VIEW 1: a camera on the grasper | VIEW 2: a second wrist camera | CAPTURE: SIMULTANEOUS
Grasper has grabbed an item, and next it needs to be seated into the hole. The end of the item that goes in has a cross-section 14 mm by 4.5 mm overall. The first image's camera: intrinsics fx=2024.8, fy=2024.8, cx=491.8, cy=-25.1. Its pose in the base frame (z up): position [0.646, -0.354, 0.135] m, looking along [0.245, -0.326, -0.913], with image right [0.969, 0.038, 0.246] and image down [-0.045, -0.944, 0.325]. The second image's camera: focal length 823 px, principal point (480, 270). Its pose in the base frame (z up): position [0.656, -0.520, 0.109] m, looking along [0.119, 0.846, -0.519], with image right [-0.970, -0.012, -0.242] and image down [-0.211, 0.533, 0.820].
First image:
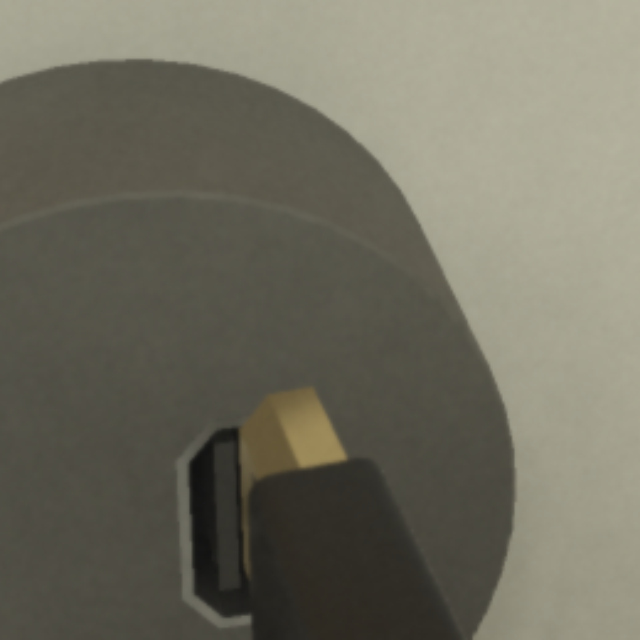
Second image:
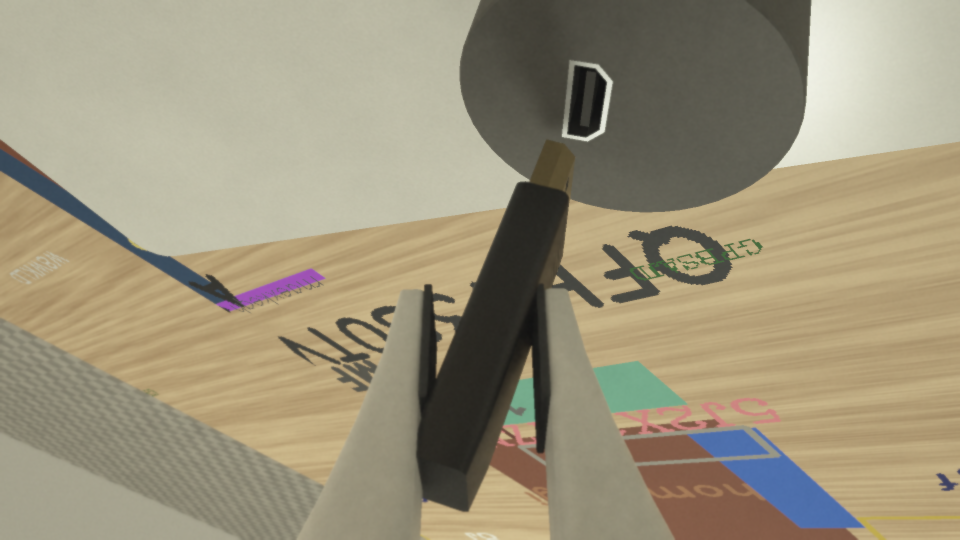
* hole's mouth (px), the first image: (228, 524)
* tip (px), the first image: (277, 490)
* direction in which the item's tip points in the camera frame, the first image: [-0.33, -0.34, 0.88]
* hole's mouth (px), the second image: (586, 103)
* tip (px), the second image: (558, 174)
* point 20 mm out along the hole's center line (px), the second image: (560, 210)
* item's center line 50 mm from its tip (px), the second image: (441, 481)
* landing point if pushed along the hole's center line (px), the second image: (568, 135)
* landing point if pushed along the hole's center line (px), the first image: (259, 421)
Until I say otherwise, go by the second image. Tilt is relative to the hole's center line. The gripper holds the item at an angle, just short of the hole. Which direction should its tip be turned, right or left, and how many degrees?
Left, 5 degrees
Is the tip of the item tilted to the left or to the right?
The tip is tilted to the right.
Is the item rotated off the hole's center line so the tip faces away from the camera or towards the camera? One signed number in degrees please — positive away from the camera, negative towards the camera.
1
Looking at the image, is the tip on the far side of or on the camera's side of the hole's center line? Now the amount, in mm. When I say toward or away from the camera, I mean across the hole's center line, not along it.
far side, 7.5 mm
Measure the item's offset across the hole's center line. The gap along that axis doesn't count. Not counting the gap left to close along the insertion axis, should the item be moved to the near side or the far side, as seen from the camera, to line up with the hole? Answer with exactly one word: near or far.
near
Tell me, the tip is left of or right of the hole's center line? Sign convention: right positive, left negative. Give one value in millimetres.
-1.6
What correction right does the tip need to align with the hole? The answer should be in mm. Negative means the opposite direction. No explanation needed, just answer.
1.6
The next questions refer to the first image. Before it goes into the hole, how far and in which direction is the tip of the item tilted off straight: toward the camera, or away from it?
2° toward the camera
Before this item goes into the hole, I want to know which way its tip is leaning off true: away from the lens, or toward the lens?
Toward the lens
